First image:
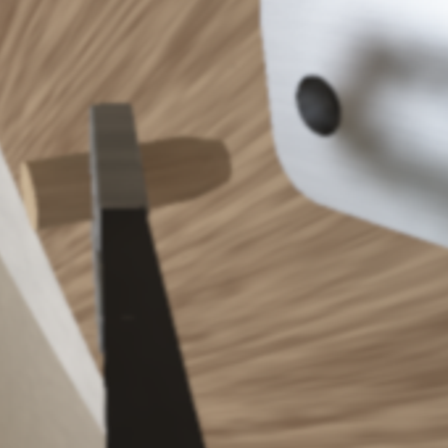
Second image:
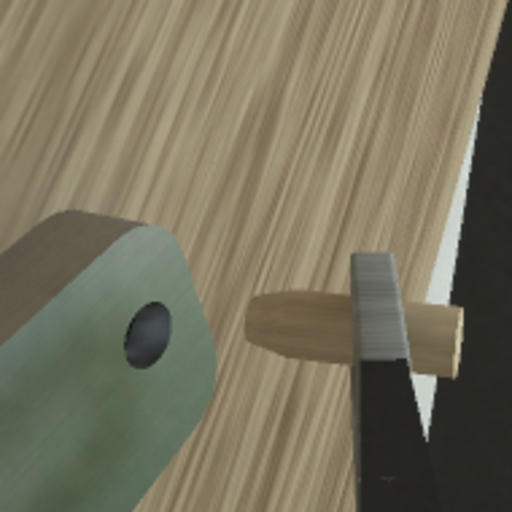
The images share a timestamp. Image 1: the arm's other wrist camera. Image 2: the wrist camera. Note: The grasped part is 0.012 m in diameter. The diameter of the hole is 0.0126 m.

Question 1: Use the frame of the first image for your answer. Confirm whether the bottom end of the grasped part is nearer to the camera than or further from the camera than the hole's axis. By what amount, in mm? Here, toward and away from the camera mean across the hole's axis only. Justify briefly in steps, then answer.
The first image: tip at (221, 161), hole at (318, 105)
The second image: tip at (252, 318), hole at (148, 335)
Let g be the gap along the axis, d the offset away from the first image's camera, and s the offset downward in the first image
s ≈ 3.0 mm
In the first image it looks 20.2 mm out along the axis: 0.75 g + 0.66 d - 0.01 s = 20.2
In the second image it looks -7.1 mm across the axis (down is positive): -0.98 d - 0.22 s = -7.1
Solving: g = 21.2 mm, d = 6.6 mm
So: further, 6.6 mm

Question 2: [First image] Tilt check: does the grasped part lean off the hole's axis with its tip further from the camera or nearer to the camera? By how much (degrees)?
nearer, 9°

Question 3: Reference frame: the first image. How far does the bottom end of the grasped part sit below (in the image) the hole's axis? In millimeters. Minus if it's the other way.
+3.0
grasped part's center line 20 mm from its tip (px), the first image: (119, 180)
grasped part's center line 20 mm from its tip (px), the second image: (364, 331)
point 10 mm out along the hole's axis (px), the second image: (193, 346)
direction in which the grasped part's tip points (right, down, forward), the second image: [-0.99, -0.09, 0.13]
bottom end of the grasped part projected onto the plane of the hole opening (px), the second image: (156, 296)
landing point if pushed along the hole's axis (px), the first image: (303, 128)
